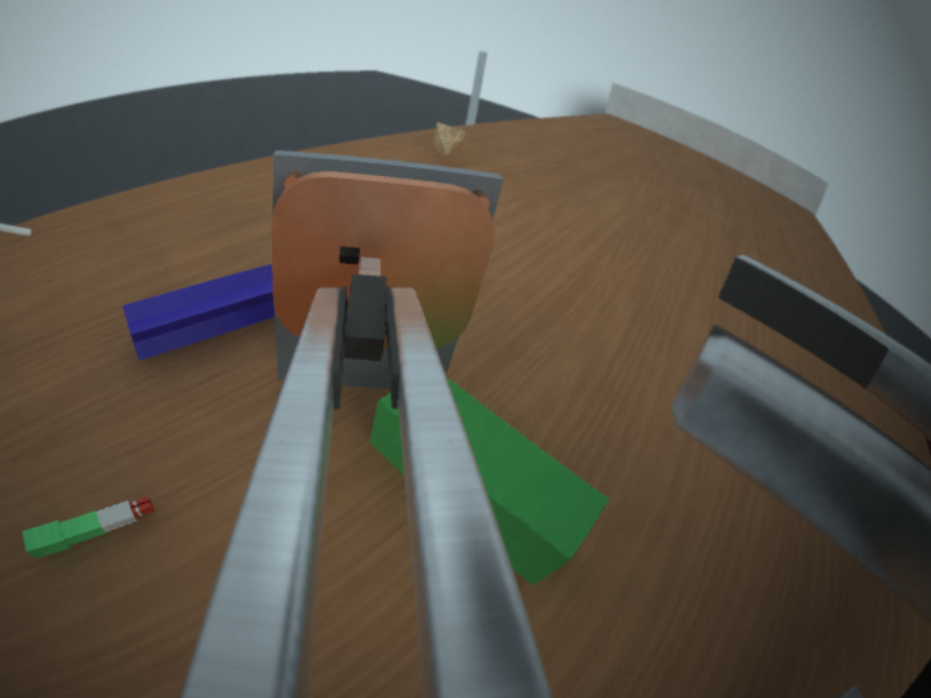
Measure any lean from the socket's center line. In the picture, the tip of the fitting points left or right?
right
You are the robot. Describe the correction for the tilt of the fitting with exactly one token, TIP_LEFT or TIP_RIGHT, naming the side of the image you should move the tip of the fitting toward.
TIP_LEFT
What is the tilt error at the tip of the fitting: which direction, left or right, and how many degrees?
Right, 2°
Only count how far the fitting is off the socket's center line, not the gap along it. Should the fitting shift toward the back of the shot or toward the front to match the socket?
Toward the back
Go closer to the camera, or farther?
Farther.
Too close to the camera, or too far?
Too close.
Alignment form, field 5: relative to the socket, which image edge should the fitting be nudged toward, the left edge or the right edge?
Left edge
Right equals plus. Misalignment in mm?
6.6 mm
